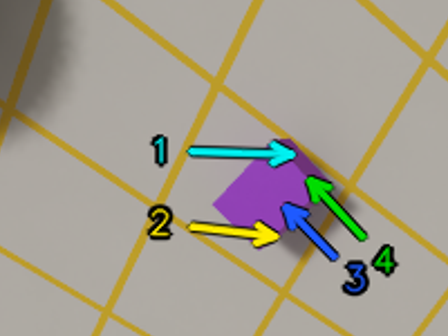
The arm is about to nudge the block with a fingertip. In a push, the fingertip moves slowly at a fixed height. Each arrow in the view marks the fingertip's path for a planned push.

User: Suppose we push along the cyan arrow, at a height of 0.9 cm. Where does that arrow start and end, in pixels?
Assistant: From [191, 151] to [290, 154]

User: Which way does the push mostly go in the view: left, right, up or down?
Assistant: right

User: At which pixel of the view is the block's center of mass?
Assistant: [274, 194]

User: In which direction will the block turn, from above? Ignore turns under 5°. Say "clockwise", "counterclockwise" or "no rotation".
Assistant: clockwise
